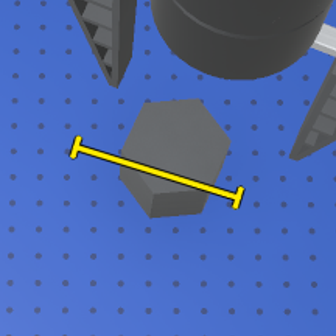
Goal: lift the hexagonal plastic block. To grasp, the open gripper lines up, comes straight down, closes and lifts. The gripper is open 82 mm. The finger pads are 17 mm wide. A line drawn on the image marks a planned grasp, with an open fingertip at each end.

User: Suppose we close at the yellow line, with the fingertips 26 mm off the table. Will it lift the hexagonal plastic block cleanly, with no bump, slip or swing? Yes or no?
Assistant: Yes
